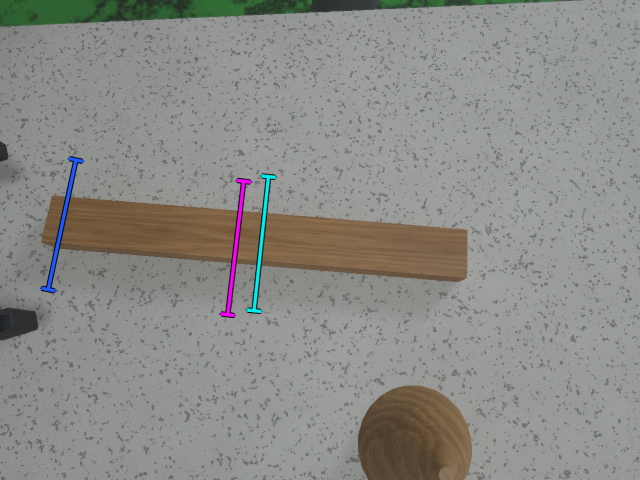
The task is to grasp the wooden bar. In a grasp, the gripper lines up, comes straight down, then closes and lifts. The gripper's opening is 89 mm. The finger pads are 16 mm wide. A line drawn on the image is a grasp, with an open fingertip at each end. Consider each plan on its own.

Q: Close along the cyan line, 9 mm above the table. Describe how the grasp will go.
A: It's held firmly, and lifts cleanly.

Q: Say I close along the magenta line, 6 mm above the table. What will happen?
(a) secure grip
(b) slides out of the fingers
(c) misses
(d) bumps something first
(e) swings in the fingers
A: a

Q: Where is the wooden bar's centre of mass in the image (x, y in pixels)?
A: [257, 239]
